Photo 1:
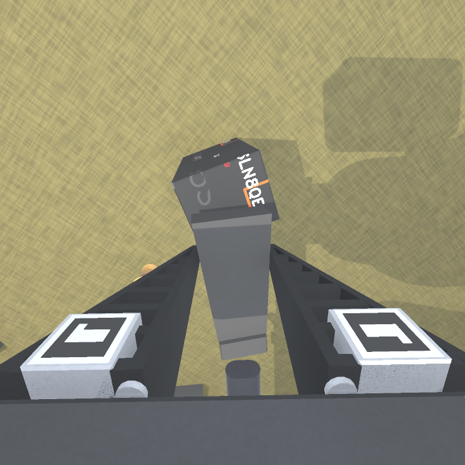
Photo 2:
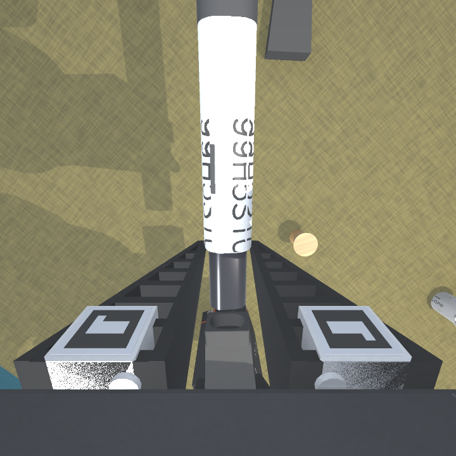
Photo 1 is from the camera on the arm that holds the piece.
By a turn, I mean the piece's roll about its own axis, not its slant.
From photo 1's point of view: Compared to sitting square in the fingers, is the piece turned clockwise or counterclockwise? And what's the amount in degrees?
counterclockwise, 9°
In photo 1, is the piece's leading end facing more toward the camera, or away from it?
away
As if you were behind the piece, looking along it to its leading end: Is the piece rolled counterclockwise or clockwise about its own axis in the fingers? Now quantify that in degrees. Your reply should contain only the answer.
counterclockwise, 9°
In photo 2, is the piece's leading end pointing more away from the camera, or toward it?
toward
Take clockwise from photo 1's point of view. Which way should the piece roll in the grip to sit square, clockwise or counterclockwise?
clockwise
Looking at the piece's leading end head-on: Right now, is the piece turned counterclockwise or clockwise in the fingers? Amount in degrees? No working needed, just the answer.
clockwise, 9°
